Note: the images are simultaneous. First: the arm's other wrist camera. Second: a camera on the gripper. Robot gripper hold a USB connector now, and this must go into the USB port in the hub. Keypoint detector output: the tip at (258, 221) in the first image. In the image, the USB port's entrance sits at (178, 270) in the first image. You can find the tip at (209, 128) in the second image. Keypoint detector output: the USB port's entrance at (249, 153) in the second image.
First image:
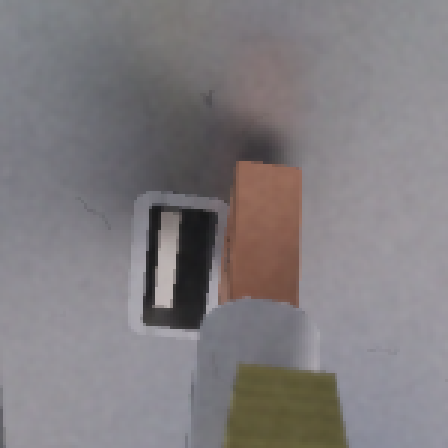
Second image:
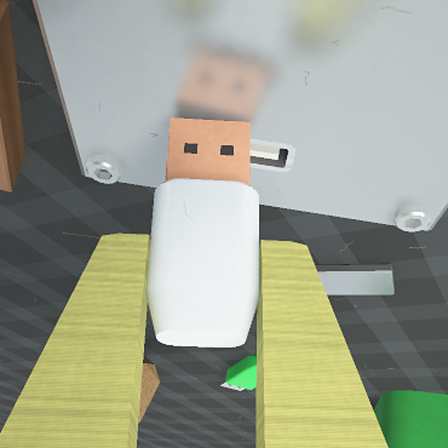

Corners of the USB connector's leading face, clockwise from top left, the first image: (236, 157), (303, 166), (278, 278), (219, 271)
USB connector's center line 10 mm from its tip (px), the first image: (253, 338)
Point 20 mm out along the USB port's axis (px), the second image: (231, 260)
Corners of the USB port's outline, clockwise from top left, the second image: (211, 137), (289, 149), (284, 168), (210, 156)
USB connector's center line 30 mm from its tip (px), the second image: (202, 309)
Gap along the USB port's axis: 0.9 mm
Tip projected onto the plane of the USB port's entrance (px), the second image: (210, 124)
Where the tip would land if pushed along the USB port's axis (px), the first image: (258, 213)

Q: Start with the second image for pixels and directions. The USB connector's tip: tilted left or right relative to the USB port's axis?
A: Left

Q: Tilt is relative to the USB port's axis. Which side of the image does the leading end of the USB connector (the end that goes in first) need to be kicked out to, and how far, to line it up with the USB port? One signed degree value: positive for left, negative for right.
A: -7°

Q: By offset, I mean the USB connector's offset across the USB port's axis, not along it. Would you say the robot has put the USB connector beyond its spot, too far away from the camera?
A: No

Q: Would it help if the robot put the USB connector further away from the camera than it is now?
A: Yes
